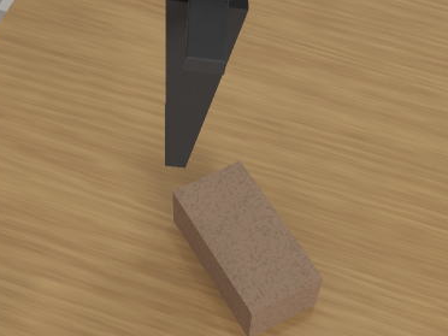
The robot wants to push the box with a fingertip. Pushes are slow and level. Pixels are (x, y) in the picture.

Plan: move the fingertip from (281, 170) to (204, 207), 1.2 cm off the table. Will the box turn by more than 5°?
Yes.
